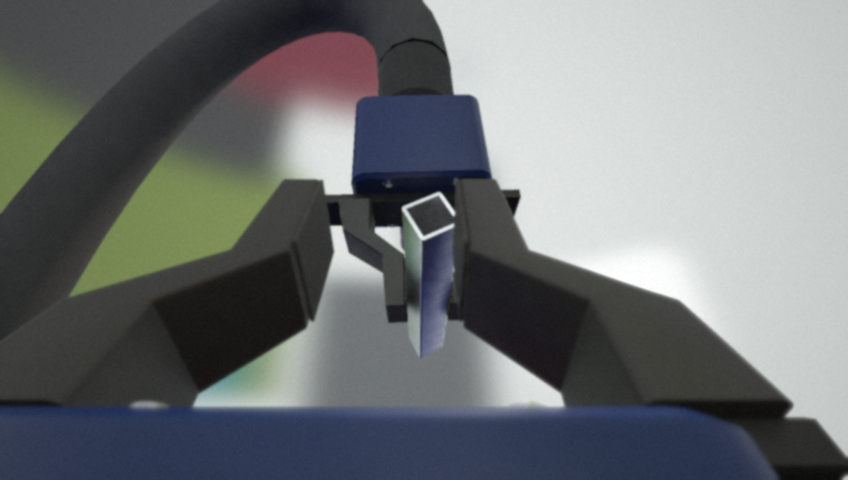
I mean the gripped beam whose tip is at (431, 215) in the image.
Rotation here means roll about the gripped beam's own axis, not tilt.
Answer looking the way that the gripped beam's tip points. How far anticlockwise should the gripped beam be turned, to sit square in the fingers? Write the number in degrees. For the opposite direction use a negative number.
25

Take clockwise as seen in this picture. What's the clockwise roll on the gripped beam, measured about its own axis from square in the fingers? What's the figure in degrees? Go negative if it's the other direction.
-25
